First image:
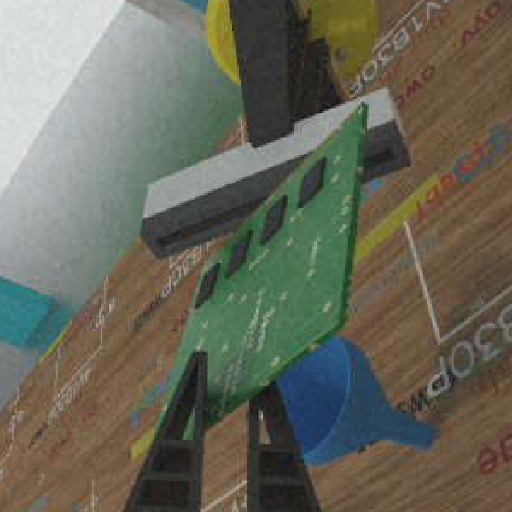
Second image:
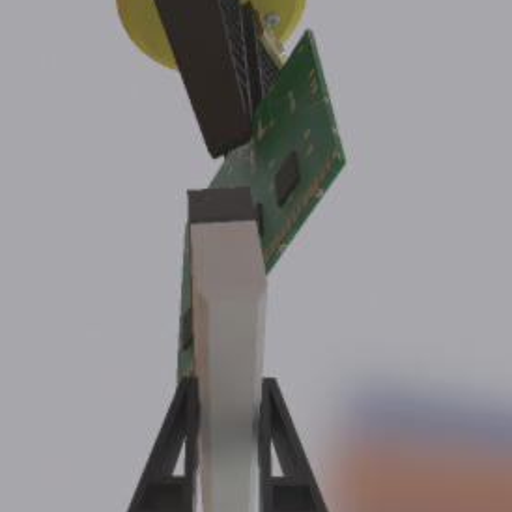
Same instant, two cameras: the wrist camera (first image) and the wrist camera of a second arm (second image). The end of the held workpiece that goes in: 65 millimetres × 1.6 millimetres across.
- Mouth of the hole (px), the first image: (270, 201)
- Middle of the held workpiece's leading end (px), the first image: (278, 190)
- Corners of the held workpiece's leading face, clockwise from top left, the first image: (359, 104), (365, 108), (212, 261), (207, 258)
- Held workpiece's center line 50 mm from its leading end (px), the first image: (242, 346)
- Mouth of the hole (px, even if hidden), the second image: (218, 340)
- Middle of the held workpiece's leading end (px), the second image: (251, 291)
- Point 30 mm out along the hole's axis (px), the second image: (206, 236)
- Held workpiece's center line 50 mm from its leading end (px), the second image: (245, 163)
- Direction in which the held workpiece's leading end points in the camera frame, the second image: [0.05, 0.65, -0.75]
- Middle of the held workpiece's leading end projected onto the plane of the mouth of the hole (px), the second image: (256, 316)
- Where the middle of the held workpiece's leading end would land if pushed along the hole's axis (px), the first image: (278, 173)

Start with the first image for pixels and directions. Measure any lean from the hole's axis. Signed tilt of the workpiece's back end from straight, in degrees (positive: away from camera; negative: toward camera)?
-2°

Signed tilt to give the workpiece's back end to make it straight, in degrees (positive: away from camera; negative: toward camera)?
+2°

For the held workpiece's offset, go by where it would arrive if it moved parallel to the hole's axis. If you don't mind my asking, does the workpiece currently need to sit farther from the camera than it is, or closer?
farther

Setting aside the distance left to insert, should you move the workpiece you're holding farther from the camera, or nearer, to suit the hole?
Farther

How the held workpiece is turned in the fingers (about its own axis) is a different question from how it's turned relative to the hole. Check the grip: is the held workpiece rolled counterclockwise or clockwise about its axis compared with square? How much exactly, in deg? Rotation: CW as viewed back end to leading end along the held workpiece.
Clockwise, 32°

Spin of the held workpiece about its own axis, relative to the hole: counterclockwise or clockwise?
Counterclockwise

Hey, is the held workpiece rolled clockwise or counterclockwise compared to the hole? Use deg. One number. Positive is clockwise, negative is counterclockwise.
-28

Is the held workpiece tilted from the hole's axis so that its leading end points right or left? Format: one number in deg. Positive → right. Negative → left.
9

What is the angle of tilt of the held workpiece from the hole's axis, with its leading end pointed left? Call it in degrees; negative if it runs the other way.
-9

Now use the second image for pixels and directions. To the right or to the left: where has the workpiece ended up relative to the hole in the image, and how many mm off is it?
To the right, 7.7 mm

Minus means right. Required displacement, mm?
7.7 mm
